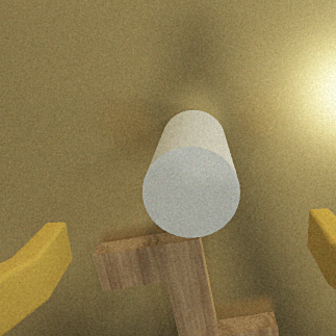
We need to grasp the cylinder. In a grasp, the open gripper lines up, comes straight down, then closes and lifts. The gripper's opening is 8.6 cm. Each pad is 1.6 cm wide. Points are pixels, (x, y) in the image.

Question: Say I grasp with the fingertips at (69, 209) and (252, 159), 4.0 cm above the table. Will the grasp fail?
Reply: No.
